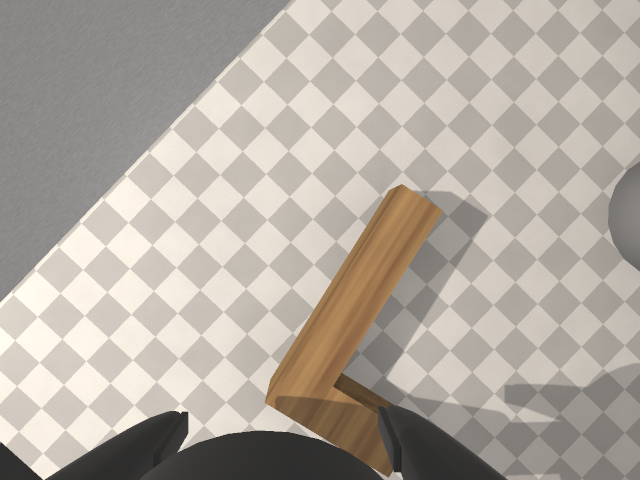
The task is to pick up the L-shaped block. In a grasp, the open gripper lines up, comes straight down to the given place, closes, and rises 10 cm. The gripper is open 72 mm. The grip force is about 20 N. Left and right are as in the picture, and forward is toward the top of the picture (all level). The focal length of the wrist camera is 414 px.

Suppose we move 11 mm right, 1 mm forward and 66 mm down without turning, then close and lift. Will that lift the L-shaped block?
Yes
